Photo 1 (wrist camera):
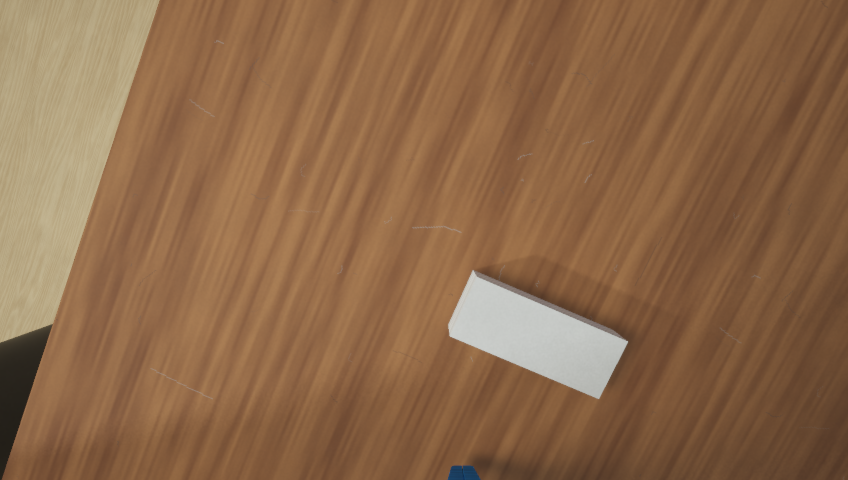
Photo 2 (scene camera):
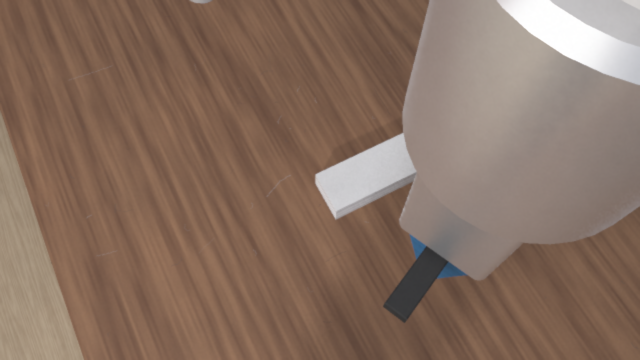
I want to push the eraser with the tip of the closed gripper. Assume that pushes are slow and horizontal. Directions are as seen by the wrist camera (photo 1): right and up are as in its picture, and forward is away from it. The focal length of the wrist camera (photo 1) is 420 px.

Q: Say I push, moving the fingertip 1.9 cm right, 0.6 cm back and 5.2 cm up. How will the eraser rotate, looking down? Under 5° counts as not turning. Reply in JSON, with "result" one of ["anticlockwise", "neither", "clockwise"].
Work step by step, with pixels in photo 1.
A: The push goes from (462, 470) to (520, 329).
In photo 1, it goes mostly up.
The center of mass is at (534, 332).
The push's line passes left of the center of mass.
Pushing up, left of the center of mass, turns it clockwise.
Answer: {"result": "clockwise"}
